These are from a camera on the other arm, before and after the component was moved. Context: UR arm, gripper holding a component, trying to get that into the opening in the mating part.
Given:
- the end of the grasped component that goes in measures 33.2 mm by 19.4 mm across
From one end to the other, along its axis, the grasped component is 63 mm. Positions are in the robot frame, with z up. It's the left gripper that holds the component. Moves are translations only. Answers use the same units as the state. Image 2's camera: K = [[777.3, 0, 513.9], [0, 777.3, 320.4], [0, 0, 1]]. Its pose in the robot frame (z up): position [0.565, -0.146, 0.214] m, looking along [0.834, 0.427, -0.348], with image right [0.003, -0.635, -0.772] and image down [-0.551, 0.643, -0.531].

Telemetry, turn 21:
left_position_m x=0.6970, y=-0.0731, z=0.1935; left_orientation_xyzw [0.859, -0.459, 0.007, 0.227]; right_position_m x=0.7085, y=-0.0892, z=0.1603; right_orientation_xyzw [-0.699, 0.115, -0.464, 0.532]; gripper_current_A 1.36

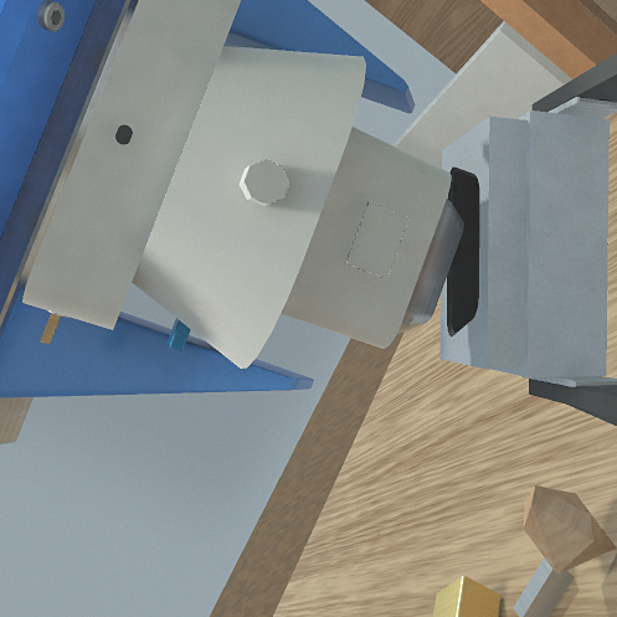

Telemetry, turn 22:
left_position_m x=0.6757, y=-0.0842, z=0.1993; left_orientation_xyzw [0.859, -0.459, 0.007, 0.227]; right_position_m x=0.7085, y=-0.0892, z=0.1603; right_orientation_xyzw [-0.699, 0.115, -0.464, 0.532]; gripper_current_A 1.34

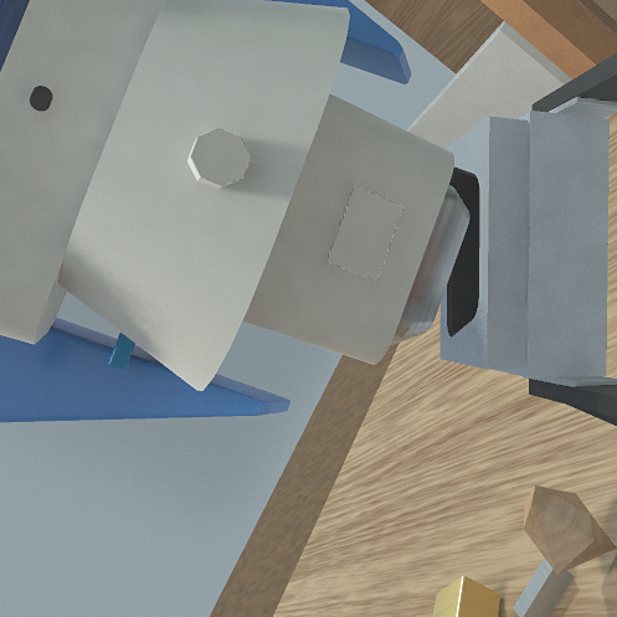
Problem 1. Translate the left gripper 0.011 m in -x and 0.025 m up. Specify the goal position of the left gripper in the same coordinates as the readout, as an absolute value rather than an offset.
x=0.6647, y=-0.0842, z=0.2243
